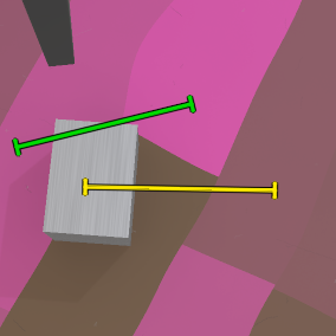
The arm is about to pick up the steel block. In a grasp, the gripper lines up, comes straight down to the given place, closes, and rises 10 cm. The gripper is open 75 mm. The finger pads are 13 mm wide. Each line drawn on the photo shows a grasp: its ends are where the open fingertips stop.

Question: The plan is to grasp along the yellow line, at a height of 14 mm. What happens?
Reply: A finger hits the steel block on the way in.
